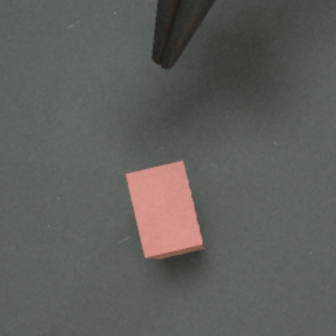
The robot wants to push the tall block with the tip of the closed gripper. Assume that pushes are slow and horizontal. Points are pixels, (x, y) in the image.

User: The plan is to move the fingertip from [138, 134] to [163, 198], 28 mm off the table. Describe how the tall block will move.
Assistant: It slides along with almost no turn.
